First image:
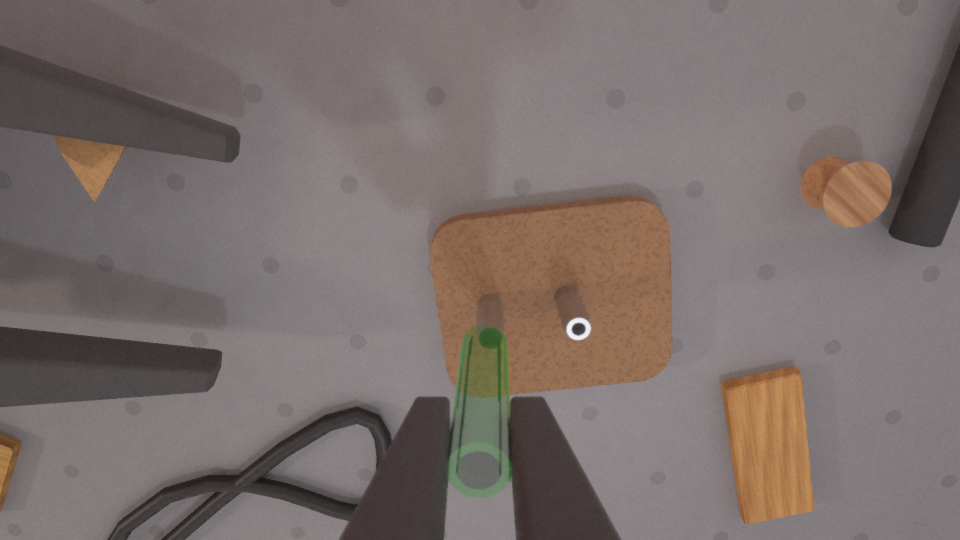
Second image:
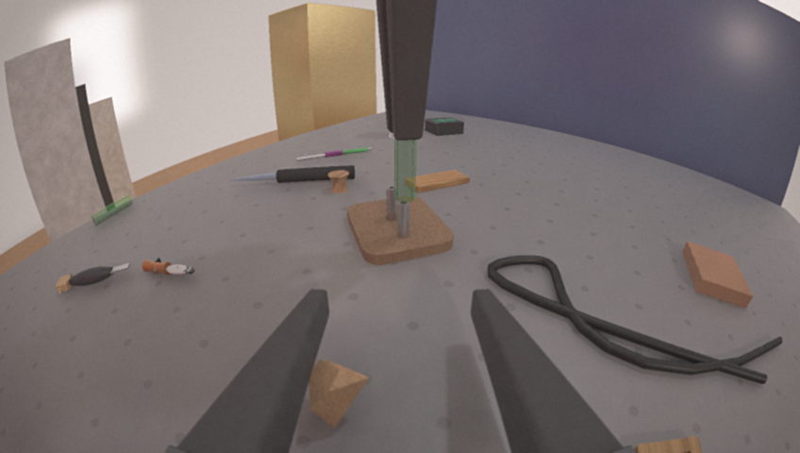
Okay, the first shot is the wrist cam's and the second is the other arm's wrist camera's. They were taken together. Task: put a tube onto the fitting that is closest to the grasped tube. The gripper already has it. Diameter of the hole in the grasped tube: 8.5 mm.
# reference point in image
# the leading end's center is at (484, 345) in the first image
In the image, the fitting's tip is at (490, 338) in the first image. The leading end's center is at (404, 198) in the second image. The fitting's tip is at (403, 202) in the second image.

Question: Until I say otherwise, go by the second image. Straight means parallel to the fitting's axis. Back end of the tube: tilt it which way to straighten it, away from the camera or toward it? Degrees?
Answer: Away from the camera, 2°
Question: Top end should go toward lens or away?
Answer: away
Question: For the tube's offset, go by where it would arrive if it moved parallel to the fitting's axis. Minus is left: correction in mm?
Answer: -0.8 mm
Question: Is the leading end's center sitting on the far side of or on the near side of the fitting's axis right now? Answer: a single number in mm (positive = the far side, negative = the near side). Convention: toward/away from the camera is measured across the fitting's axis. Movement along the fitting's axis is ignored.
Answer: -1.5
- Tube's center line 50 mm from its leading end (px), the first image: (479, 462)
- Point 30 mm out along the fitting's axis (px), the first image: (492, 395)
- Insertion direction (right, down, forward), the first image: [0.00, -0.33, 0.95]
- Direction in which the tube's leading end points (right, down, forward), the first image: [0.03, -0.33, 0.94]
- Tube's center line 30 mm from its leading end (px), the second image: (405, 149)
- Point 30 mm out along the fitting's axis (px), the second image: (403, 153)
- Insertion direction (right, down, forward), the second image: [0.00, 0.87, 0.50]
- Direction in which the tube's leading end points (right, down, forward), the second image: [-0.01, 0.85, 0.52]
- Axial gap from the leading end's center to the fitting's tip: 3.5 mm
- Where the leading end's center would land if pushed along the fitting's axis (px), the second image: (404, 203)
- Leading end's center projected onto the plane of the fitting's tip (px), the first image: (484, 339)
